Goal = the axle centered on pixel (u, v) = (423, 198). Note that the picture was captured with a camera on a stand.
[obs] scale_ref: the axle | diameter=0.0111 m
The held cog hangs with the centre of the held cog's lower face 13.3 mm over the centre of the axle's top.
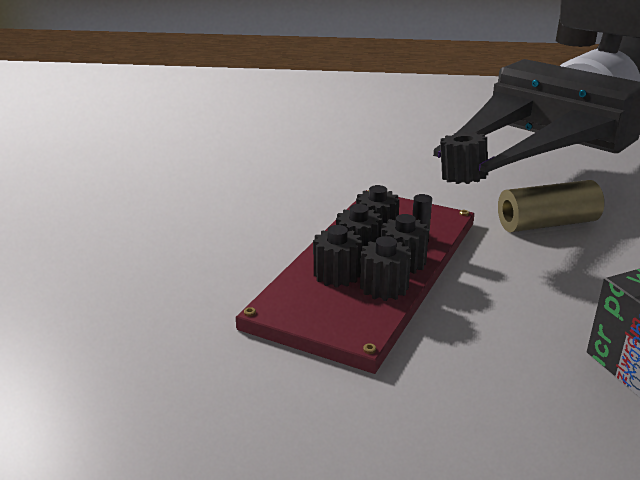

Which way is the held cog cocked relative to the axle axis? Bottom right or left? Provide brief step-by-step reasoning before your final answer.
Bottom at [464, 176]
20 mm back along its center line: [463, 143]
If it were straight, that would be at [468, 144]
The difference has a component of 4.8 px left
At about 1.78 px/mm, that's 4.8 / 1.78 = 2.7 mm
Its rear end leans asin(2.7 / 20) = 8° that way, so its bottom points right
Final answer: right
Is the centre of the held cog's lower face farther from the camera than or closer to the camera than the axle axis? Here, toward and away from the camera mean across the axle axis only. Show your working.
Bottom at [464, 176], axle at [423, 198]
Gap along the axis ≈ 13.3 mm
Pushed straight on, it lands at [462, 196]
Its miss has a component of 4.6 px farther from the camera
Scale that way ≈ 0.74 px/mm
Offset = 4.6 / 0.74 = 6.2 mm
Final answer: farther
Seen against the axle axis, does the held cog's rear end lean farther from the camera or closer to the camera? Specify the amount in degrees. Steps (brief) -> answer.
If it were straight, the held cog would be seen about 66° from end-on
It's seen about 70° from end-on
Its rear end leans 70 - 66 = 4° farther from the camera, so its bottom points closer to the camera
Final answer: farther, 4 degrees
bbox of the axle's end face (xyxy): [413, 194, 432, 202]
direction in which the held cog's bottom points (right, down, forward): [0.12, 0.90, 0.41]
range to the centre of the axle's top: 40.9 cm
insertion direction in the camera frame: [0.00, 0.87, 0.50]
